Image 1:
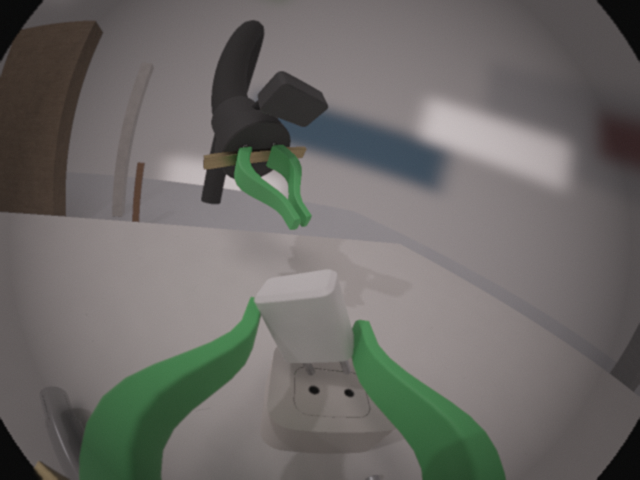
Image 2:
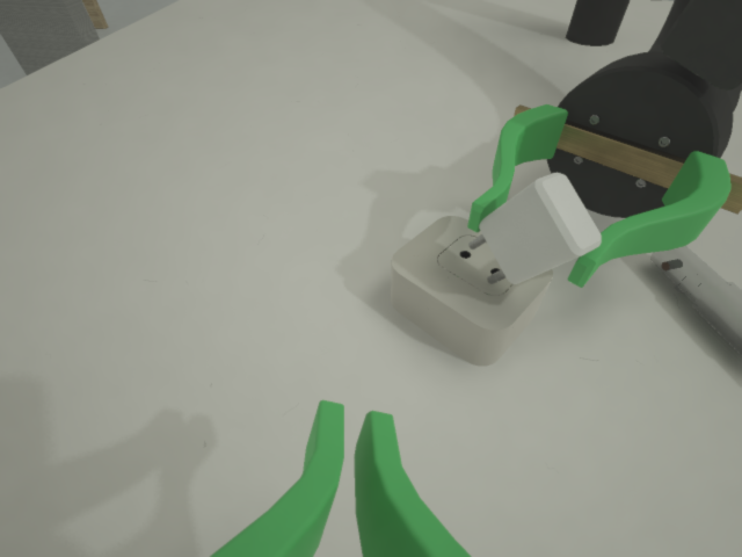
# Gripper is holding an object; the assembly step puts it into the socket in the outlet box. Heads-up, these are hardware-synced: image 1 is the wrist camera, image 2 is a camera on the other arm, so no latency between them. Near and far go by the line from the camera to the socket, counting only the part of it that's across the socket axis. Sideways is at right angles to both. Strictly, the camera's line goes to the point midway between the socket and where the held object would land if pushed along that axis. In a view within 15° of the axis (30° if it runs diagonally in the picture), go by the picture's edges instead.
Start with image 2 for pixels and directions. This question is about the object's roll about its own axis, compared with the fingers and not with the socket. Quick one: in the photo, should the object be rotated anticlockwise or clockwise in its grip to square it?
It should be rotated anticlockwise in its grip.

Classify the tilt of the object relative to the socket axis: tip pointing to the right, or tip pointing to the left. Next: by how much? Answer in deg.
left, 28.5°

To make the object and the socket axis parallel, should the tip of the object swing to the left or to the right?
right

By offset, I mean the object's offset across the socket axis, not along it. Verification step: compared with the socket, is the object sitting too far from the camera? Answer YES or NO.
NO

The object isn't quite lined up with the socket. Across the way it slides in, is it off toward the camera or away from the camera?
toward

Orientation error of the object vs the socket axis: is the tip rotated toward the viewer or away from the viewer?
away

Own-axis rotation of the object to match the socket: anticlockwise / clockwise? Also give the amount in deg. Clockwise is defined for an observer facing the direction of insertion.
anticlockwise, 13.9°

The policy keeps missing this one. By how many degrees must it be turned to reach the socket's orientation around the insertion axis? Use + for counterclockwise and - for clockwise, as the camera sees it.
13.9°
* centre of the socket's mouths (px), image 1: (332, 391)
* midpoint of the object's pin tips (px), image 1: (329, 372)
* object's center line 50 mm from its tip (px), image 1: (298, 295)
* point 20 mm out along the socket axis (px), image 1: (345, 368)
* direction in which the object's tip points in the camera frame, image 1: [0.26, 0.92, 0.31]
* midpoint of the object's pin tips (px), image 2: (481, 263)
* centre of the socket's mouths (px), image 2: (480, 263)
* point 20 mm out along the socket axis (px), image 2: (488, 233)
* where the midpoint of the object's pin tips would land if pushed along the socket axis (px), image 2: (478, 273)
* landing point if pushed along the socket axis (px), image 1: (324, 381)

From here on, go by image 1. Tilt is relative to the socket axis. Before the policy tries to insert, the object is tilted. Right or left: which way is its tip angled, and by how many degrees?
Right, 27.8 degrees

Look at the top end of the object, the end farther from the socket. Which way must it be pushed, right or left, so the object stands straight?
Right
